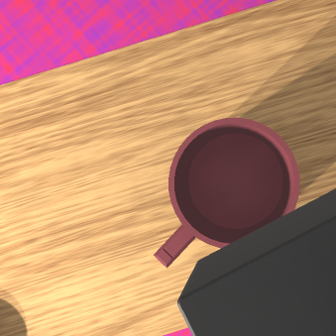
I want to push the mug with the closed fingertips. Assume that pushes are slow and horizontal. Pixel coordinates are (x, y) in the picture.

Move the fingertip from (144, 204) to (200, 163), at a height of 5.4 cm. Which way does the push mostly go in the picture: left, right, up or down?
right

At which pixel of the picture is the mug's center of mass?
(229, 188)

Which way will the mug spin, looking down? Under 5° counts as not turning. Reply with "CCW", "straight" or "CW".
CW
